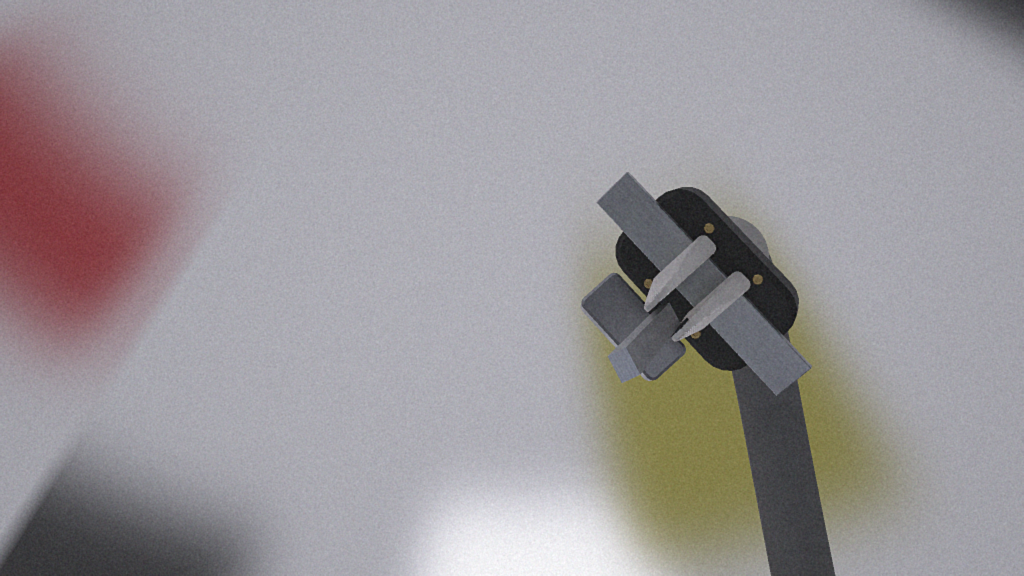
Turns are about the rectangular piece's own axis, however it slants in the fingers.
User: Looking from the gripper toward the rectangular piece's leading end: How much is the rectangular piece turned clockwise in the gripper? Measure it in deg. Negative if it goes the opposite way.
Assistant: -15
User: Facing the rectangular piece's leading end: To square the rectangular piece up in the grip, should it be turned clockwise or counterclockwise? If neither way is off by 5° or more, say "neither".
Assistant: counterclockwise
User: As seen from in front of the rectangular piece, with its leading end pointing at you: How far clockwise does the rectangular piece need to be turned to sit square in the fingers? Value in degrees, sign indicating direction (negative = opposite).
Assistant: -15
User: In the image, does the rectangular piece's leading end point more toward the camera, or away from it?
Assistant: toward
